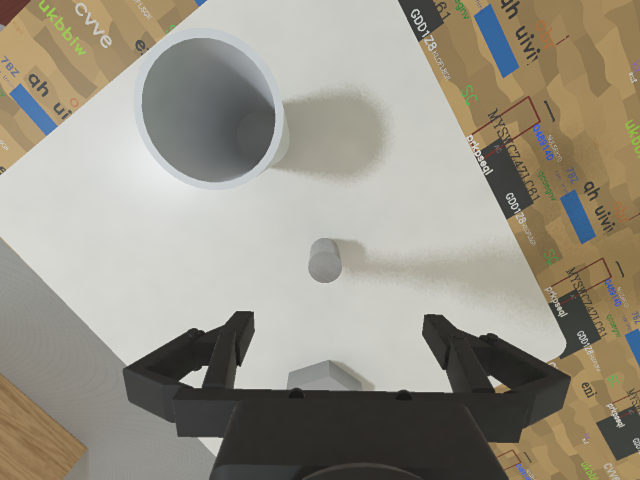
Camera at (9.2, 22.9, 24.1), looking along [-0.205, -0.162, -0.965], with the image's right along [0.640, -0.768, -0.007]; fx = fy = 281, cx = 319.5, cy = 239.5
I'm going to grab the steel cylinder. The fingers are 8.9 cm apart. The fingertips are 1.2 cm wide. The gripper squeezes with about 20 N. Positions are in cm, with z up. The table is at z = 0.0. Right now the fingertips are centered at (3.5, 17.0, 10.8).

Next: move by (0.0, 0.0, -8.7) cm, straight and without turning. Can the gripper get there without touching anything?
Yes.
